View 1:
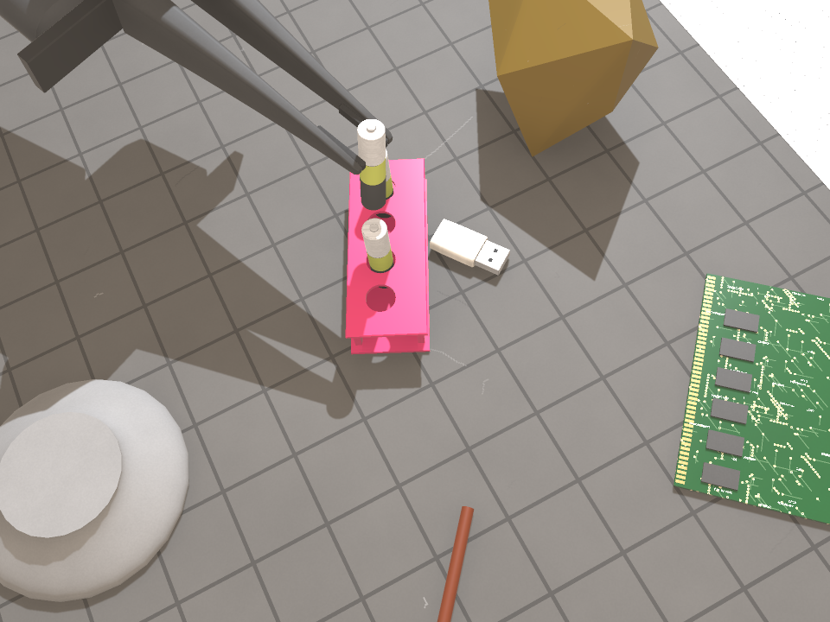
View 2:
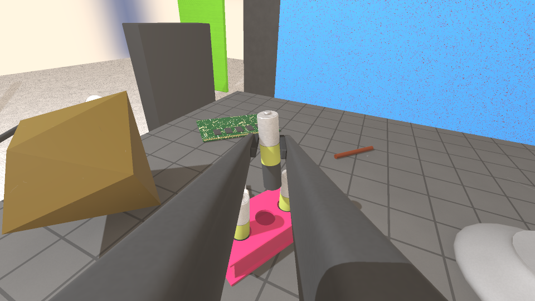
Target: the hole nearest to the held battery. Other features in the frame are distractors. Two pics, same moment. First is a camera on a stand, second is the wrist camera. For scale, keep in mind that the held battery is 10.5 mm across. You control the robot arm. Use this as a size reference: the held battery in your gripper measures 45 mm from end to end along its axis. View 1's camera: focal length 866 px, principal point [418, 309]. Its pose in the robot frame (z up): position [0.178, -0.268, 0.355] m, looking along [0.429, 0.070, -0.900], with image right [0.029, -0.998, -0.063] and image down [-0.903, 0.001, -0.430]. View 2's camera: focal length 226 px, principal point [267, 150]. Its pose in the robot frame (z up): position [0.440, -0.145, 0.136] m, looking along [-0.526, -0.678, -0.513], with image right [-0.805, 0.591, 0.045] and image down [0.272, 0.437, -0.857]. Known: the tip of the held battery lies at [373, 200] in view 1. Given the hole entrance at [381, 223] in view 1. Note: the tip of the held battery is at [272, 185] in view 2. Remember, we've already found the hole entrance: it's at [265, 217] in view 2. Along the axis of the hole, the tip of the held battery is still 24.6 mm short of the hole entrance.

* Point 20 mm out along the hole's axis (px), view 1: [376, 199]
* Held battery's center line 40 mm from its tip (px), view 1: [371, 136]
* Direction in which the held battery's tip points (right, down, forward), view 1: [-0.02, 0.50, 0.87]
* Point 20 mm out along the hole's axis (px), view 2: [266, 193]
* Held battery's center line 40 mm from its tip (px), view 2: [267, 121]
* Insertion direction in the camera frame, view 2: [-0.05, 0.86, 0.51]
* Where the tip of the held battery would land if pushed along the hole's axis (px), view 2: [270, 215]
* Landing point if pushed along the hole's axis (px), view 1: [379, 231]

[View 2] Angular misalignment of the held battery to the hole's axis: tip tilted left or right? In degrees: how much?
Right, 6.7 degrees

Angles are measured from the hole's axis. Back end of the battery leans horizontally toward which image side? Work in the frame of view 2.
Left

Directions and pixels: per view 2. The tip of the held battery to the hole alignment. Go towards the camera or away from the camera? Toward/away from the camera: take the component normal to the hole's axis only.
Towards

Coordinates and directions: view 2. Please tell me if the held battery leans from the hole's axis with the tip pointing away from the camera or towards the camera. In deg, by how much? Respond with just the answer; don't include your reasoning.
Towards, 0.9 degrees
